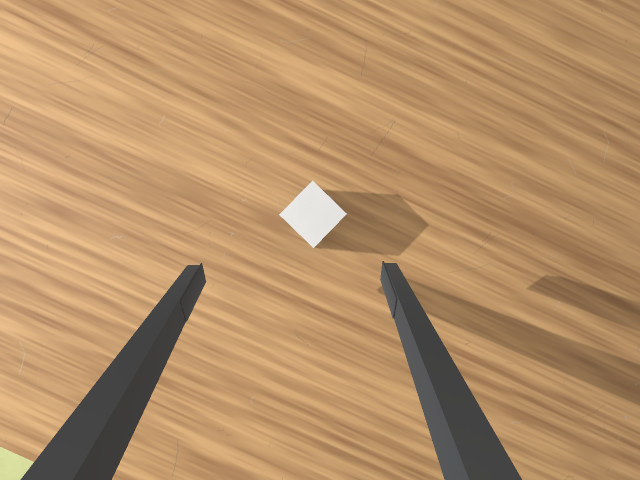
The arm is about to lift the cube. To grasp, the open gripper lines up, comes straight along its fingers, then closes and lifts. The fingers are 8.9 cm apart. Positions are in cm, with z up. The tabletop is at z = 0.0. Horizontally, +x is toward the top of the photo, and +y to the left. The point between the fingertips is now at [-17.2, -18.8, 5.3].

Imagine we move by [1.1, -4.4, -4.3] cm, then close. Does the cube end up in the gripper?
No.

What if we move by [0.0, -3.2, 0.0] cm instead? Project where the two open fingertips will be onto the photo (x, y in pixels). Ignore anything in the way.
[267, 272] and [443, 270]

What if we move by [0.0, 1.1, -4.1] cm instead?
[208, 266] and [349, 265]
